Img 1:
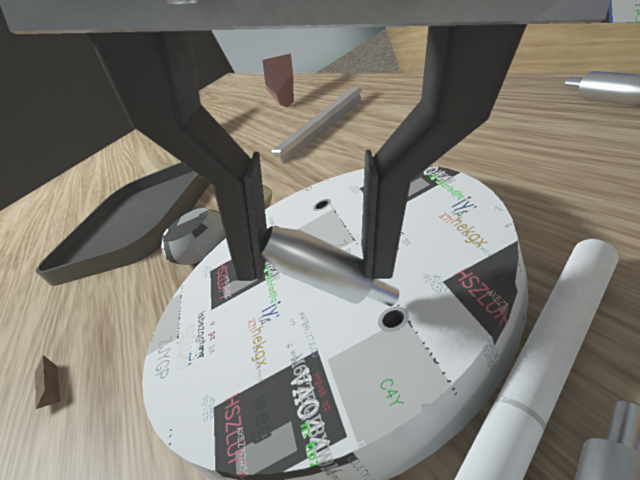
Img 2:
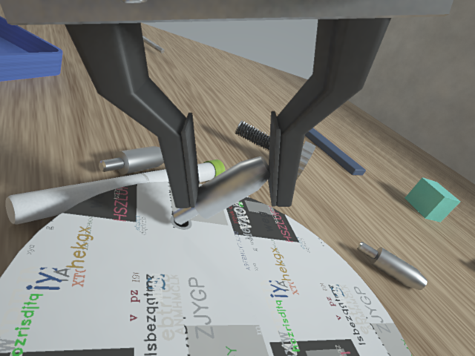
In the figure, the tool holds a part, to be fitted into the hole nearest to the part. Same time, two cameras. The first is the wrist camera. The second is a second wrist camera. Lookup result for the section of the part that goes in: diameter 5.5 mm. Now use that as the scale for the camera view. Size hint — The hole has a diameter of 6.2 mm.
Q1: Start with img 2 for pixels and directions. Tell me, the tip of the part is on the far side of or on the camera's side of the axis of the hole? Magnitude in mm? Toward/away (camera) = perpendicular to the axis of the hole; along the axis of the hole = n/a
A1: 3.7 mm to the camera's side
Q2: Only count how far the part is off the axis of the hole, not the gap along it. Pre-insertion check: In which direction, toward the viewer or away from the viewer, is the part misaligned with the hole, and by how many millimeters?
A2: Toward the viewer, 3.7 mm
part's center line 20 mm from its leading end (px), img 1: [332, 270]
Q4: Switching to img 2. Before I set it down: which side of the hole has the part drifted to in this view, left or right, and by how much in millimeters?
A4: Left, 2.1 millimeters
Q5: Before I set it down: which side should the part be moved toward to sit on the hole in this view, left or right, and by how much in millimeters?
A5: Right, 2.1 millimeters
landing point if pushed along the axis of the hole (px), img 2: [173, 225]
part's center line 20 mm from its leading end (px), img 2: [220, 192]
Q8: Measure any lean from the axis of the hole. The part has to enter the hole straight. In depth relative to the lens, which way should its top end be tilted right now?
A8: Toward the lens
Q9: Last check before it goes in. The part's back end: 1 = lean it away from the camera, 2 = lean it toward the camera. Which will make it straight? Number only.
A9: 2
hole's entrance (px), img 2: [181, 221]
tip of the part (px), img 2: [176, 218]
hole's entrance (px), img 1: [393, 318]
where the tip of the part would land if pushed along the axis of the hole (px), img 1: [399, 306]
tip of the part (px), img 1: [395, 297]
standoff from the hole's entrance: 3.7 mm
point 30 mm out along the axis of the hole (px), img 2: [207, 158]
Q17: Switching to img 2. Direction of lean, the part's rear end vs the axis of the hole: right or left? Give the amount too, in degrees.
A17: 33 degrees right
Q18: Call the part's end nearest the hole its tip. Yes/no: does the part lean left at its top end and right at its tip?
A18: no
